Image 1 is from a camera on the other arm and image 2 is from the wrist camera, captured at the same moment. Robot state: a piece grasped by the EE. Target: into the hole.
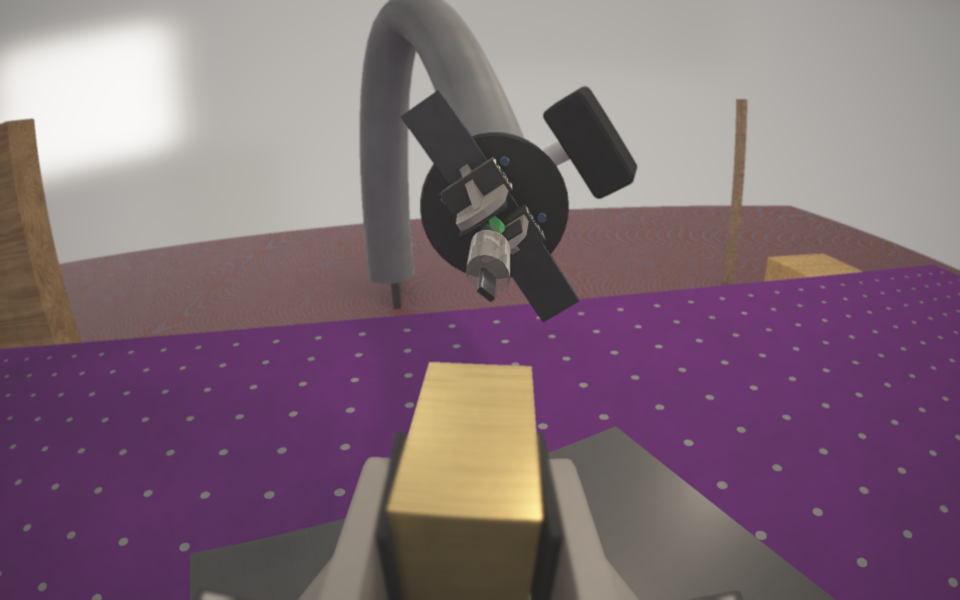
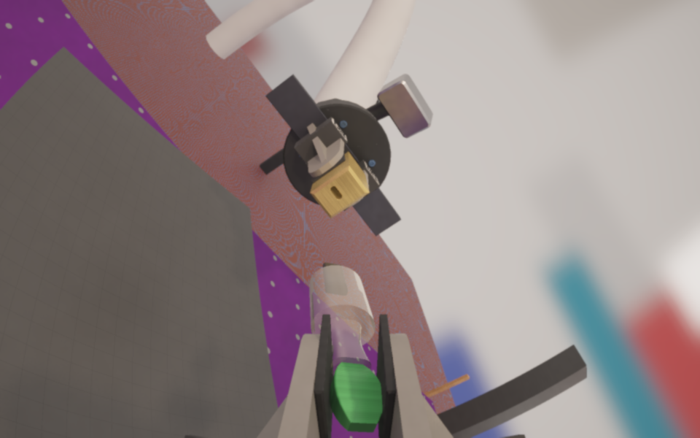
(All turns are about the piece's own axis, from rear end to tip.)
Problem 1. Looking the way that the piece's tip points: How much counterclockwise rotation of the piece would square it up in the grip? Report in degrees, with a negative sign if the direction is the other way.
14
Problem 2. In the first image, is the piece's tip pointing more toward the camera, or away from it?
toward
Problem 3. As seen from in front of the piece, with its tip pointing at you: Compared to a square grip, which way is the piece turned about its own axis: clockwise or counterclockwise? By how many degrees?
counterclockwise, 14°
